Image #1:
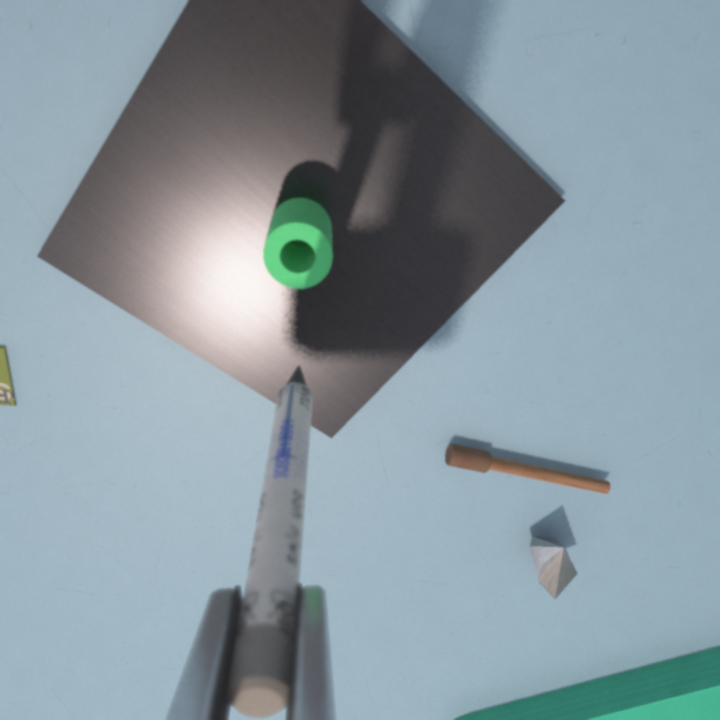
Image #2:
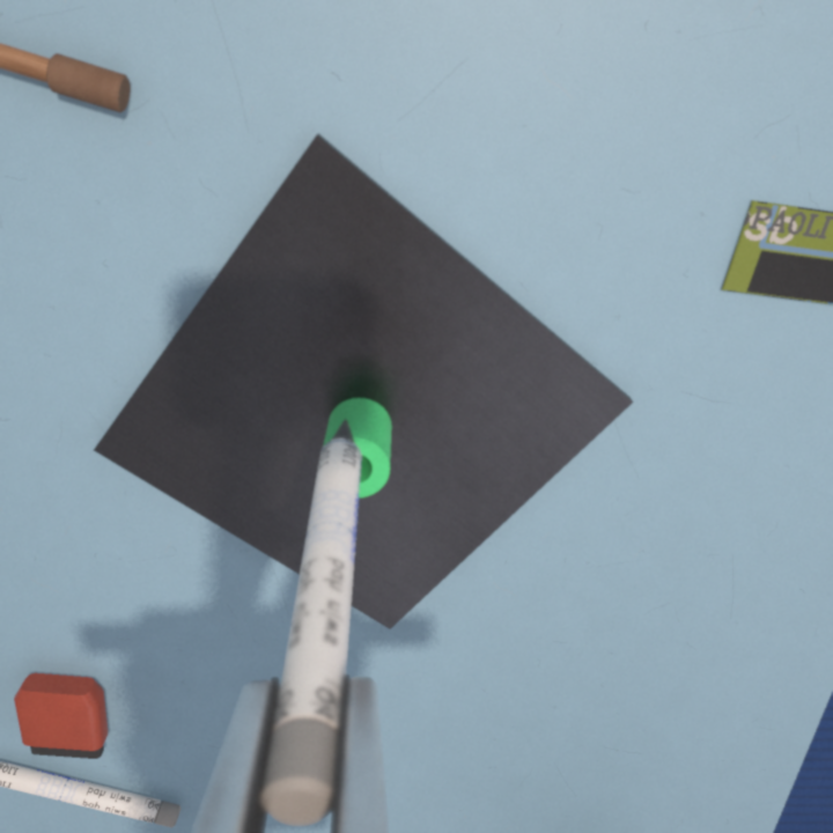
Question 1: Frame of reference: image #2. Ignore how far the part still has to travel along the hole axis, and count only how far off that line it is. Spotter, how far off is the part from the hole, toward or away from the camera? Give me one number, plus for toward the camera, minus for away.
+25.6 mm

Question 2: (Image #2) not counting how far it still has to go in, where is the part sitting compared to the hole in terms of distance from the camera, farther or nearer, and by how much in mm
nearer, 25.6 mm

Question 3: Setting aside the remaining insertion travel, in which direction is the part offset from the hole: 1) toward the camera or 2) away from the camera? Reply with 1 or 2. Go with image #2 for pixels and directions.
1

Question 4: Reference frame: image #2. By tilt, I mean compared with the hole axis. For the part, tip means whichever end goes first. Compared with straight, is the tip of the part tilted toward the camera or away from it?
The tip is tilted 2° toward the camera.

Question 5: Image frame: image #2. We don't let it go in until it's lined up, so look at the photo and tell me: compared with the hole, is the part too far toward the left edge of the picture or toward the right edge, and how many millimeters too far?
Toward the left edge, 4.3 mm

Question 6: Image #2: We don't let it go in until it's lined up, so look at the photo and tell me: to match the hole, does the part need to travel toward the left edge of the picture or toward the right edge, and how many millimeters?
Toward the right edge, 4.3 mm
